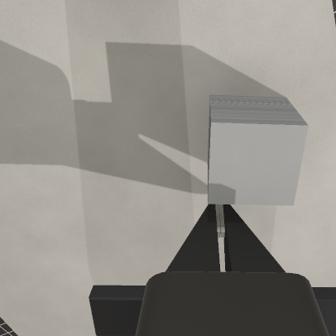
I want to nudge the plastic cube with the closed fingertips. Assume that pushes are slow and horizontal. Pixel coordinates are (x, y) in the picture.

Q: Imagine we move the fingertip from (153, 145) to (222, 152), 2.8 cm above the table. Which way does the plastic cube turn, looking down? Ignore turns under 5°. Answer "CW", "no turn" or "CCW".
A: no turn
